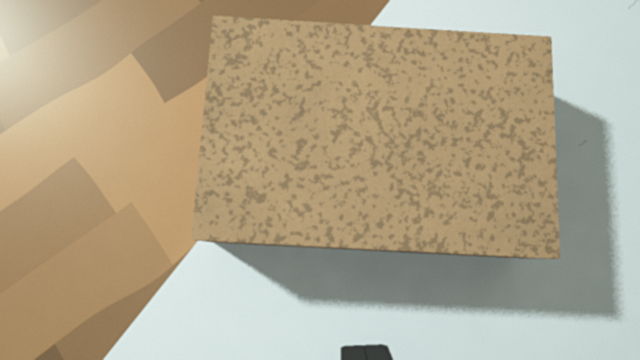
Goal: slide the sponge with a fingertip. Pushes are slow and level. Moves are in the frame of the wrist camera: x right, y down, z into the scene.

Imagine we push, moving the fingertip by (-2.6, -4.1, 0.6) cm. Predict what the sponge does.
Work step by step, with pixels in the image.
The push goes from (363, 350) to (272, 200).
In the image, it goes mostly up.
The center of mass is at (373, 145).
The push's line passes left of the center of mass.
Pushing up, left of the center of mass, turns it clockwise.
Answer: It slides, and turns clockwise by about 15° (seen from above).
